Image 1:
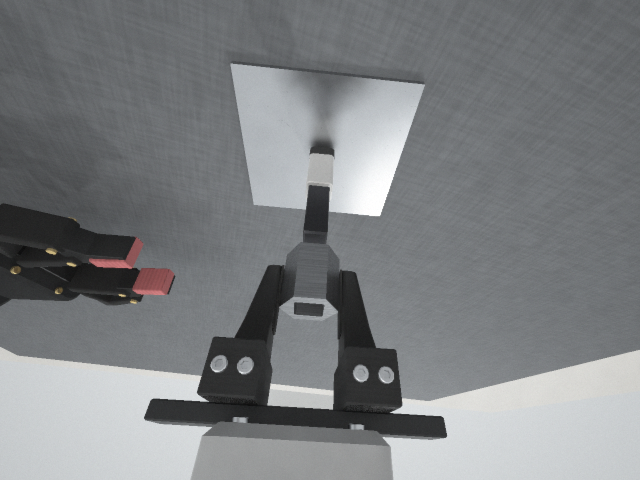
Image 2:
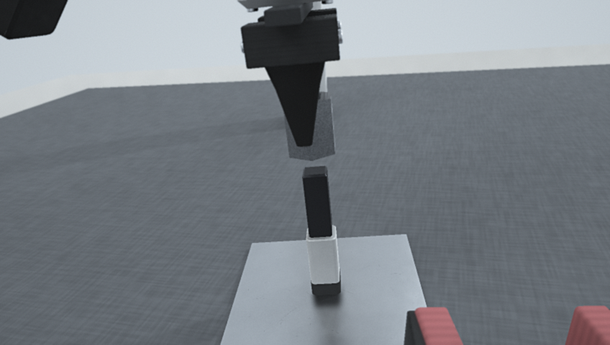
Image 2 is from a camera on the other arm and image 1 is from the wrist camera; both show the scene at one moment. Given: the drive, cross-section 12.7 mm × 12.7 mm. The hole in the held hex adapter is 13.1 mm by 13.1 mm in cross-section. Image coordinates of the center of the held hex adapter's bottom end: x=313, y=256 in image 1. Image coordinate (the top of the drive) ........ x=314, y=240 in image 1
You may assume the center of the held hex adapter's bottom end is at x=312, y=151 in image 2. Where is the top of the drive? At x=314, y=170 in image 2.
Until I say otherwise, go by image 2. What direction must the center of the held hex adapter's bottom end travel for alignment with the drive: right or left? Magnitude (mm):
0 mm
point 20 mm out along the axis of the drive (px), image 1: x=311, y=272
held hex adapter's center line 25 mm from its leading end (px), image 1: x=309, y=302
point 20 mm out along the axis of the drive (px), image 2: x=310, y=133
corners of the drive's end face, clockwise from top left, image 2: x=305, y=167, x=325, y=165, x=324, y=173, x=303, y=175
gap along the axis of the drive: 10 mm
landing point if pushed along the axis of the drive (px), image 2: x=314, y=170
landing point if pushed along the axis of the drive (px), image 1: x=314, y=240
